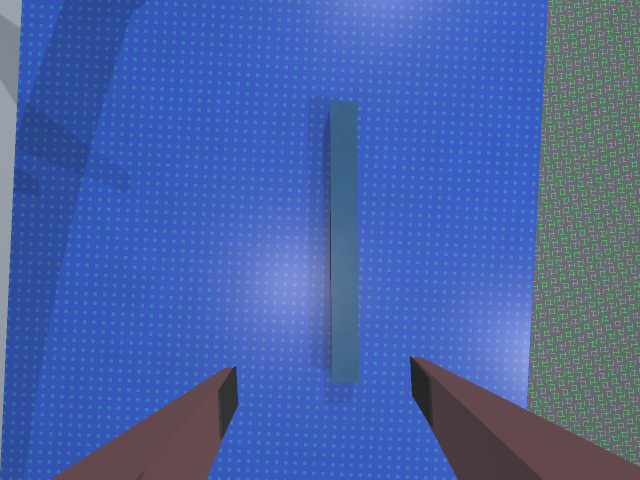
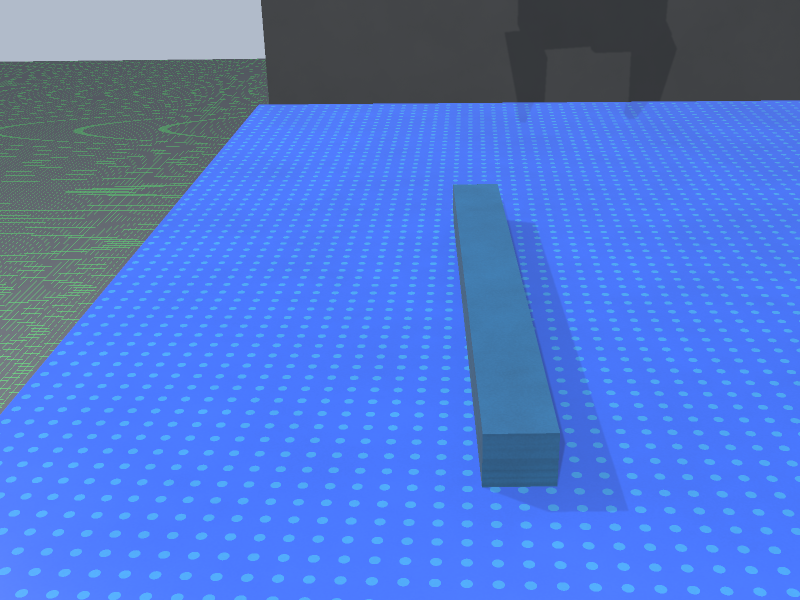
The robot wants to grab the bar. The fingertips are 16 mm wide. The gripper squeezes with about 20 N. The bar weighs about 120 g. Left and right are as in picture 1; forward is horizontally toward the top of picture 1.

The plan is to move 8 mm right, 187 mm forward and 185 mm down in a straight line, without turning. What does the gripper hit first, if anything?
Nothing
